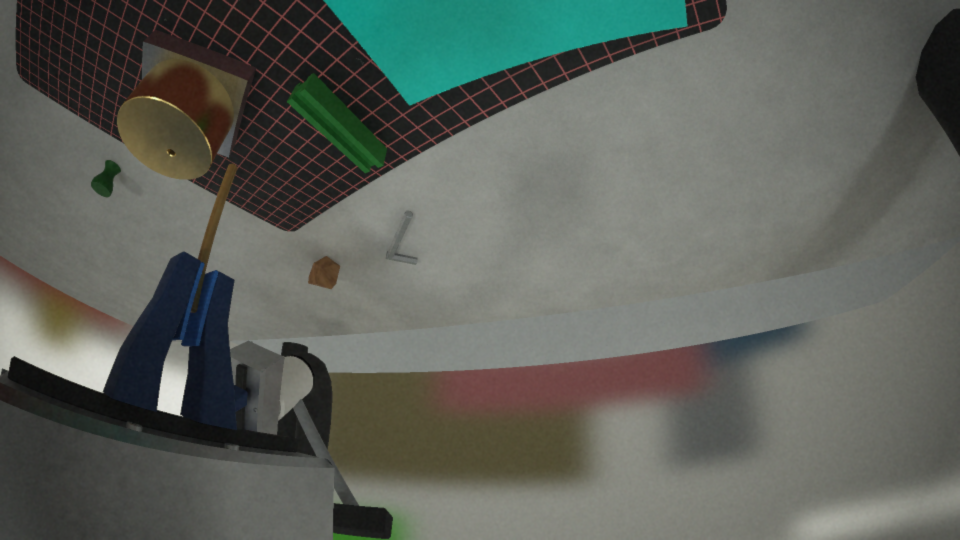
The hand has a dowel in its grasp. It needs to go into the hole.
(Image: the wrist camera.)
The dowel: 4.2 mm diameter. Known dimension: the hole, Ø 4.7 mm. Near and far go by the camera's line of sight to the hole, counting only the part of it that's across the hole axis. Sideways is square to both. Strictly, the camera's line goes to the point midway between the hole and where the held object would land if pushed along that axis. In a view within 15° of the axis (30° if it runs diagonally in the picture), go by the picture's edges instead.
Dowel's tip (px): [233, 165]
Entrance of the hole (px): [171, 152]
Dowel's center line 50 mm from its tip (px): [198, 278]
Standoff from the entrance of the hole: 7.6 mm
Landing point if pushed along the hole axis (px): [240, 152]
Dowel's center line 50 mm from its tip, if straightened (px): [190, 276]
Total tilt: 4 degrees
